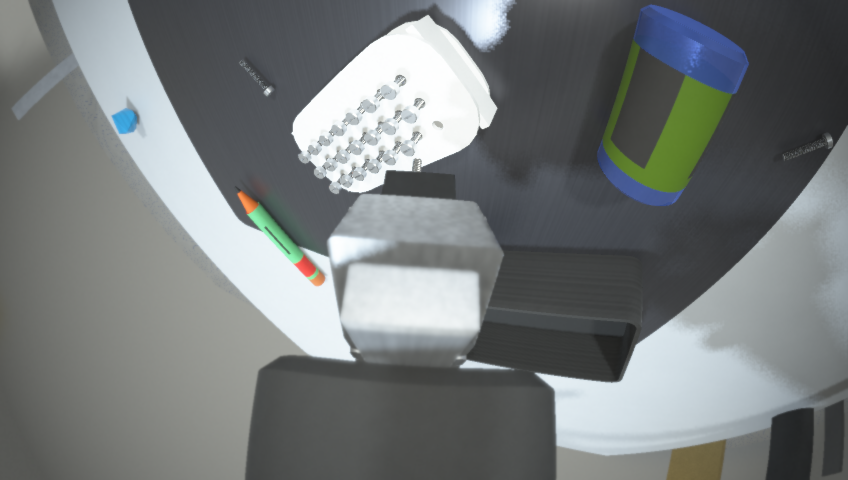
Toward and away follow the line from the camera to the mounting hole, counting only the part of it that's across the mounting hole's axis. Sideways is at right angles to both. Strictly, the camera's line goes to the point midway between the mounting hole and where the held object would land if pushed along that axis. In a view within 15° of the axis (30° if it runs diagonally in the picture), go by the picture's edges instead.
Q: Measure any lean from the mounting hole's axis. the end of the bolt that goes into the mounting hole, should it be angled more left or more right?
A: right
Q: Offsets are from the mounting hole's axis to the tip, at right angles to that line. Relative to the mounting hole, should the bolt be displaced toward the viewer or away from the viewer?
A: Toward the viewer
